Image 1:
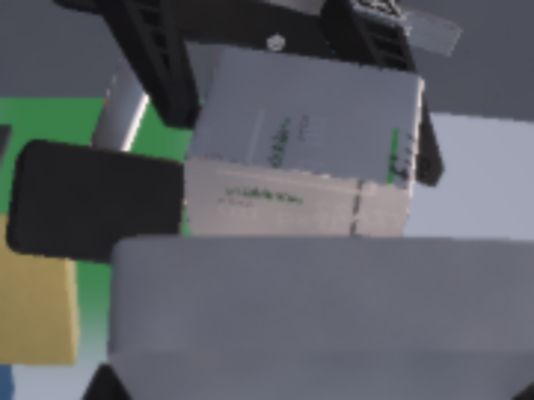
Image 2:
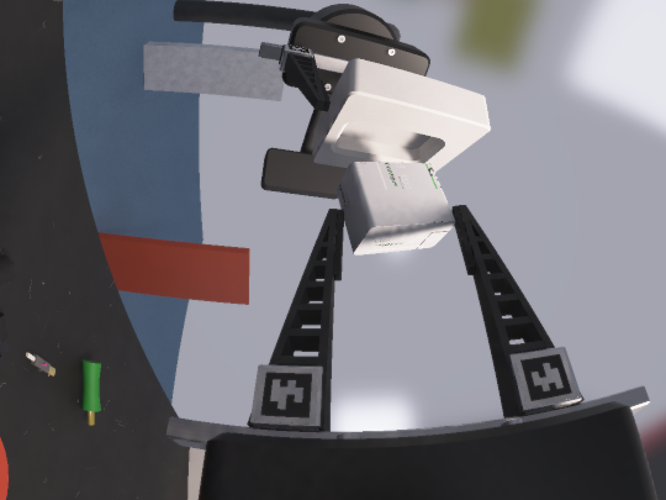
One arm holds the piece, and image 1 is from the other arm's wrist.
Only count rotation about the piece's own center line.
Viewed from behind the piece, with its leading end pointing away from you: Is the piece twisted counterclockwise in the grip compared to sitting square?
no
